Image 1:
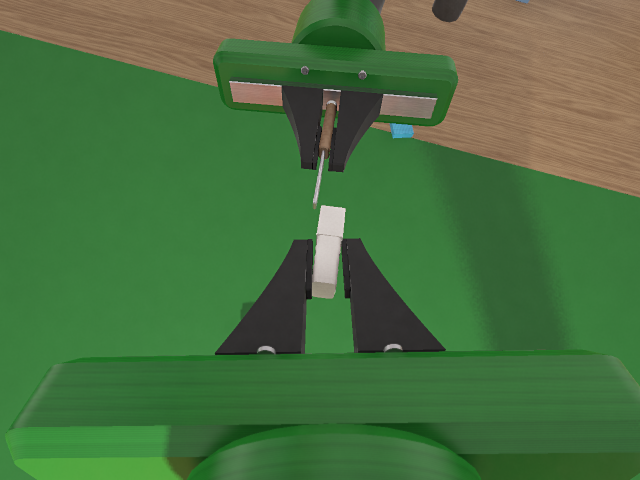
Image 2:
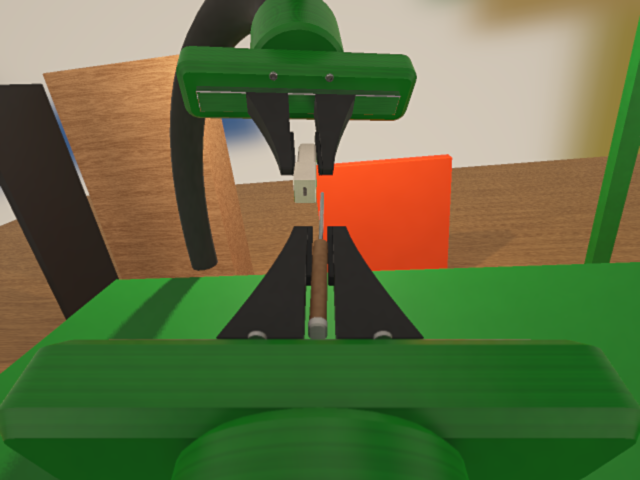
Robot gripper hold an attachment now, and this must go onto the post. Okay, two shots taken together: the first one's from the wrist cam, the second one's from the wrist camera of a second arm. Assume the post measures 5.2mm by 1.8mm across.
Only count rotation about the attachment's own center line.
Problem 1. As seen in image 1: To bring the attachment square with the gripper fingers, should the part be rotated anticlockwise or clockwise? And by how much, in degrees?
5° anticlockwise
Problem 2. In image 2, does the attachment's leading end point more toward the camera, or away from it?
toward
